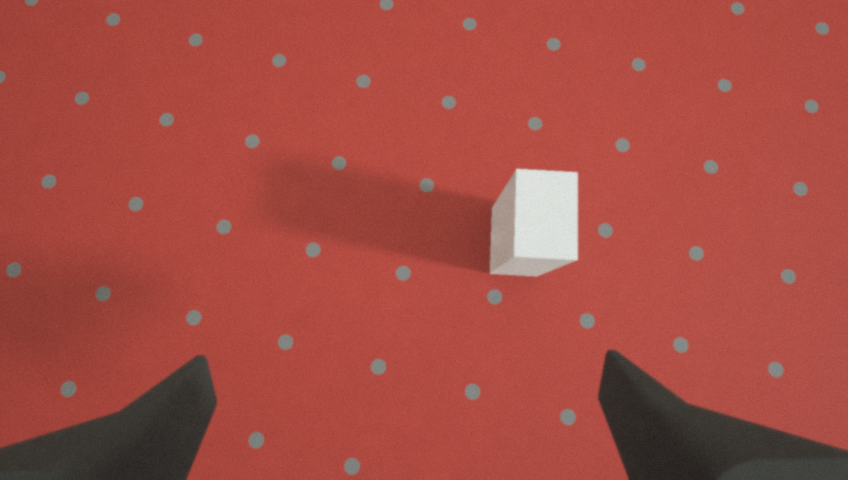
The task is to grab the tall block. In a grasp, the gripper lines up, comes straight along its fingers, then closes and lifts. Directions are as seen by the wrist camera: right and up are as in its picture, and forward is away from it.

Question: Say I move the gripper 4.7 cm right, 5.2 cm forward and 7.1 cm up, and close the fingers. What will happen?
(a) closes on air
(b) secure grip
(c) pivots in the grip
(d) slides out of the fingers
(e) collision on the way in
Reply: b
